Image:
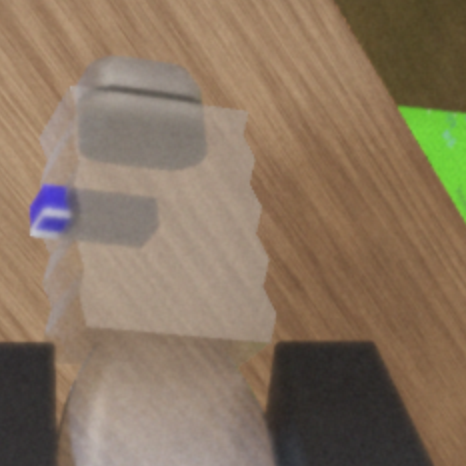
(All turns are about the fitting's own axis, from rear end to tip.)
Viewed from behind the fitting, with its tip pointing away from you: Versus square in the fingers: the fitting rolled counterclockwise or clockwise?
clockwise
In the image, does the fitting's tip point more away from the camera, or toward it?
away
